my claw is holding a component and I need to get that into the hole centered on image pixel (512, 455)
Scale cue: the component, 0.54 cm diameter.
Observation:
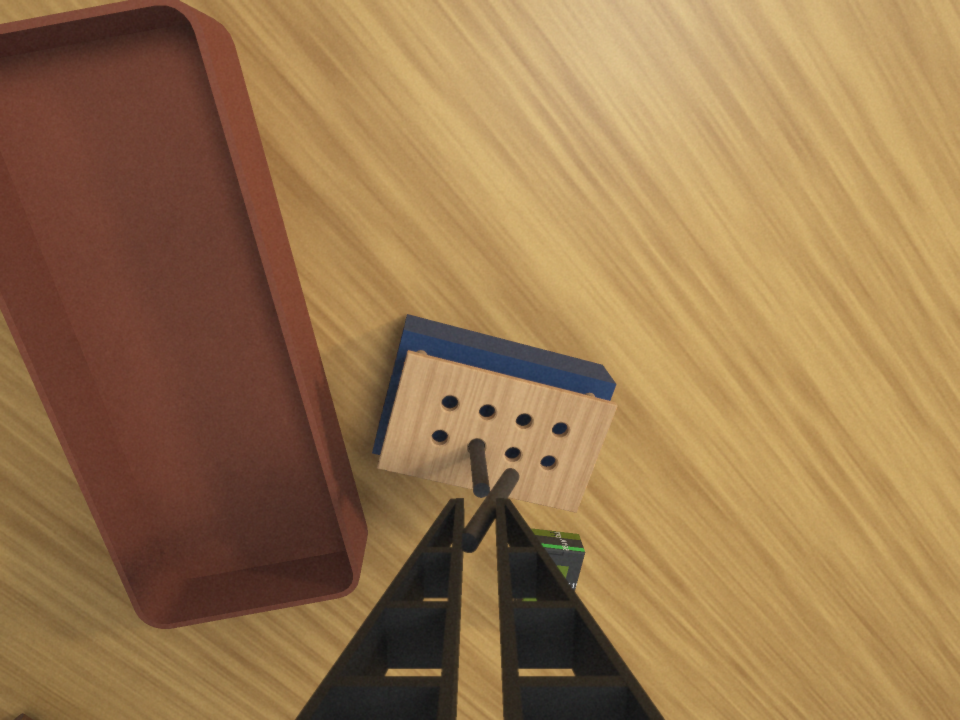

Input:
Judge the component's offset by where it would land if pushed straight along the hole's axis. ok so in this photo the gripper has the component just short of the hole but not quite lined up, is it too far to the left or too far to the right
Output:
too far to the left

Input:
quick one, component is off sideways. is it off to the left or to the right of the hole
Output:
to the left

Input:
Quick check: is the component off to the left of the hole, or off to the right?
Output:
It's off to the left.

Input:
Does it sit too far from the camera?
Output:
No.

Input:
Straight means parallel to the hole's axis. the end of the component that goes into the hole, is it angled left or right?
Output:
right

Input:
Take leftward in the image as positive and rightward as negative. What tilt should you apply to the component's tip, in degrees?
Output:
18°

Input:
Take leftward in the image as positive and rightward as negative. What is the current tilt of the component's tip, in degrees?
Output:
-18°

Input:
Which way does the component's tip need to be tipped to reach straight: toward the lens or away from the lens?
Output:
Toward the lens, by 12°.

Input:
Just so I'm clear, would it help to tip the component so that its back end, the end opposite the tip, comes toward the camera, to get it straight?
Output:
No

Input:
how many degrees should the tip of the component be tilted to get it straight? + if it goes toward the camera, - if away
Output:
+12°
